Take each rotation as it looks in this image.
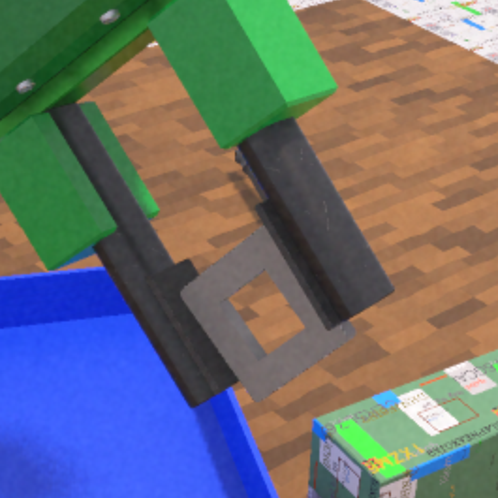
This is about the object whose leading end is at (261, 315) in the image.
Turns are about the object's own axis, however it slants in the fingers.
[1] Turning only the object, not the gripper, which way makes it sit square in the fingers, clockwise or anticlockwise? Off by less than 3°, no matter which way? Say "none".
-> Clockwise
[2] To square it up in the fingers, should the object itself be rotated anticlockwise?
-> No
